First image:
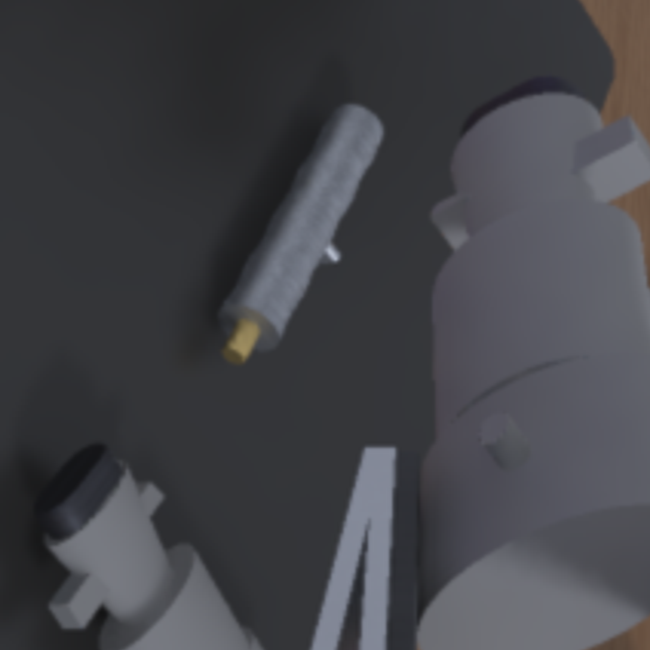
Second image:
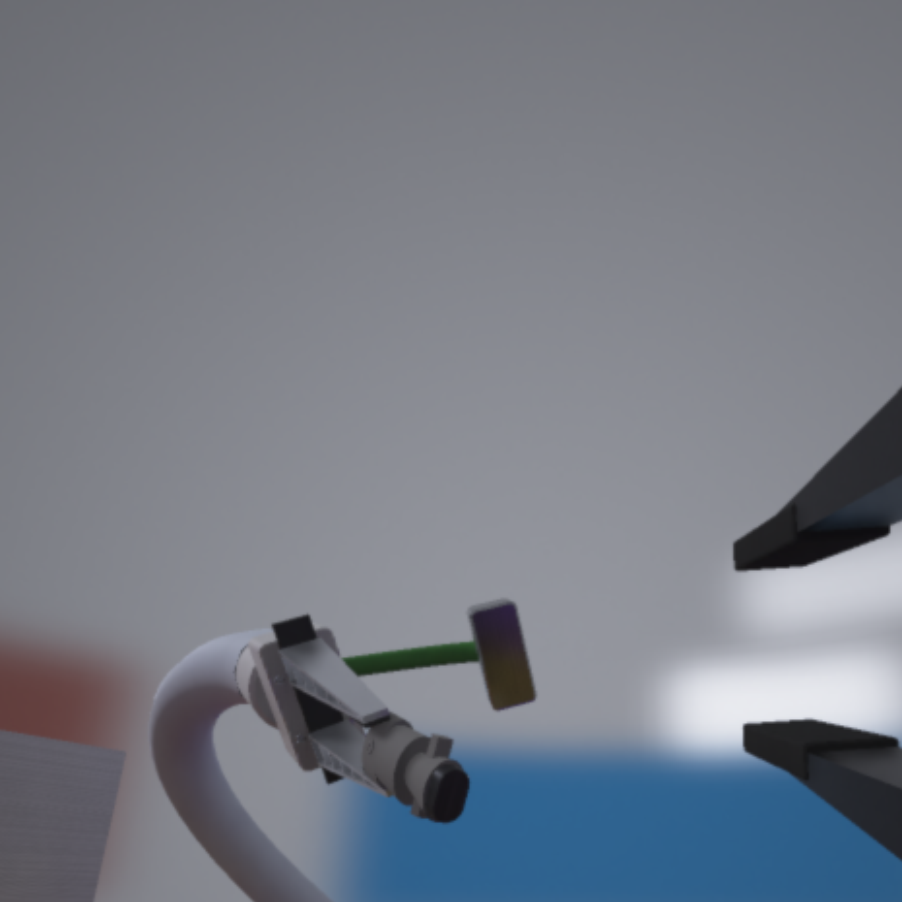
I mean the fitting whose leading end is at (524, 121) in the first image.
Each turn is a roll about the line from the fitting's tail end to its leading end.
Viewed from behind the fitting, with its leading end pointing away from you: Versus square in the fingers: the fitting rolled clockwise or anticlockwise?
anticlockwise
